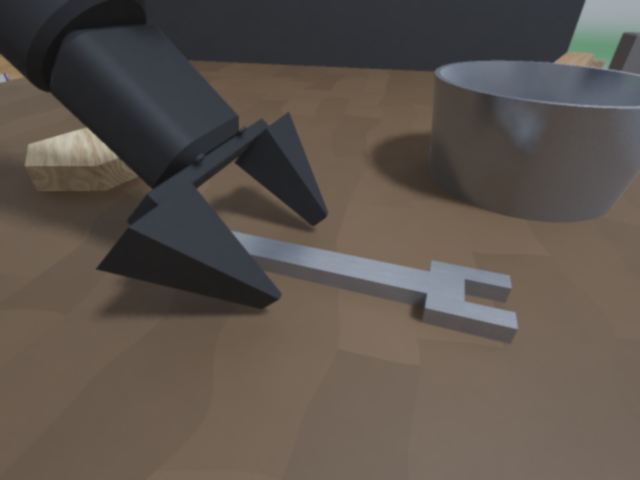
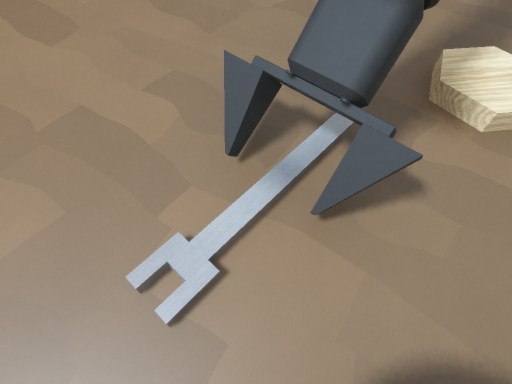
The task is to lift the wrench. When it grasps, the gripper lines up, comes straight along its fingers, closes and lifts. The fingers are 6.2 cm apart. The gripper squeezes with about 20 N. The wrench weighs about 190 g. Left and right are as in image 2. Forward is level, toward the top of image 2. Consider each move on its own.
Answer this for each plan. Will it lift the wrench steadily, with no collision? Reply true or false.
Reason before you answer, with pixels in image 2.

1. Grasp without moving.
Open fingertips: [232, 156] and [312, 212]
Their height above the table: 0.9 cm
Way in: clear.
The fingers overlap it by 0.5 cm from their tips.
Width at the pads: 1.4 cm
Once gripped, the pads press on it head-on.
Weight: about 190 g
Center of mass: [257, 200]
The pads can hold that.
Answer: true

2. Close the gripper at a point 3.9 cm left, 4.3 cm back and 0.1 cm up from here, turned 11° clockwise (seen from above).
Open fingertips: [167, 208] and [232, 297]
Their height above the table: 1.0 cm
Way in: clear.
The fingers overlap it by 0.4 cm from their tips.
Width at the pads: 2.3 cm
Once gripped, the pads press on it about 10° from head-on.
Weight: about 190 g
Center of mass: [257, 200]
The pads can hold that.
Answer: true
